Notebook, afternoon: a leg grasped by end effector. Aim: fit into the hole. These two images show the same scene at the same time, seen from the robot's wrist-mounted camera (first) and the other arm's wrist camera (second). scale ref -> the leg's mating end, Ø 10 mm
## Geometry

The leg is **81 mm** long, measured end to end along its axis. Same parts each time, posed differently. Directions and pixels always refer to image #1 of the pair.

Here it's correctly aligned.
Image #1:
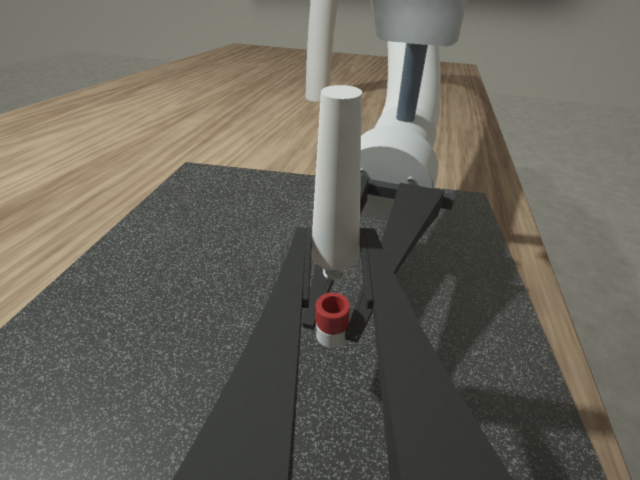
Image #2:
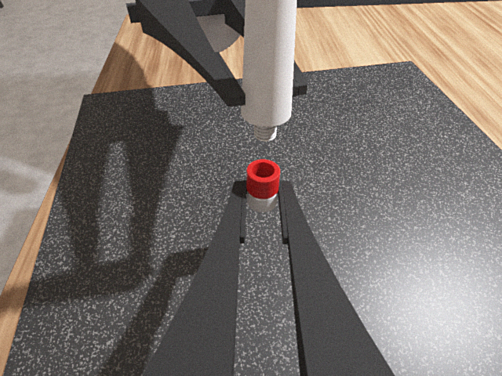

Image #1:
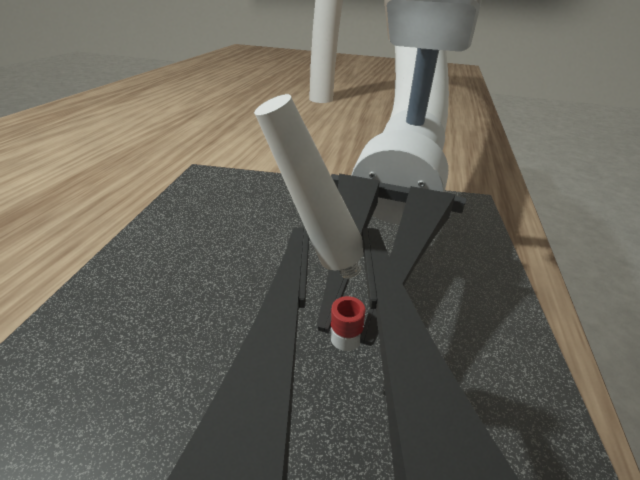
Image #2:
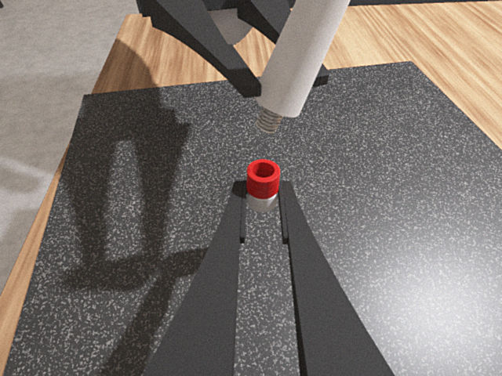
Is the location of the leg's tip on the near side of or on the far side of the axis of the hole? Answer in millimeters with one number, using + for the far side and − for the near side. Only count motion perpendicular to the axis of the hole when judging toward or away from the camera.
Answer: 0.0

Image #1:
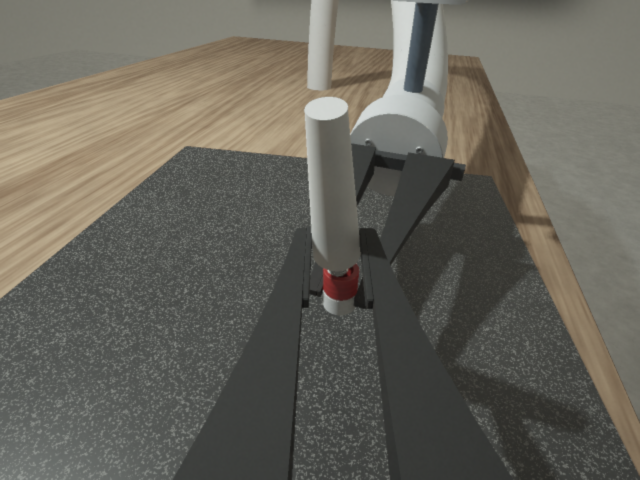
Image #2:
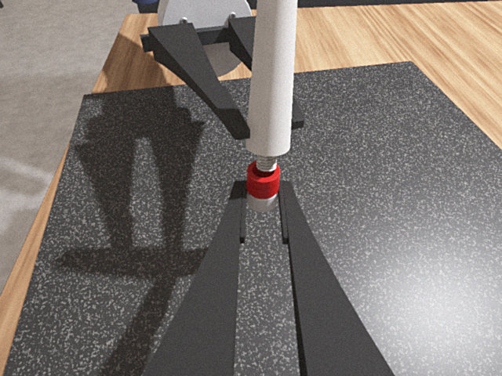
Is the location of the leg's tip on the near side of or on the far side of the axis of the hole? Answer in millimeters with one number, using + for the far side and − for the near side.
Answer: -0.8
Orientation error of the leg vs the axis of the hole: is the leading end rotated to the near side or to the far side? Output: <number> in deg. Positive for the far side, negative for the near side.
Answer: 10
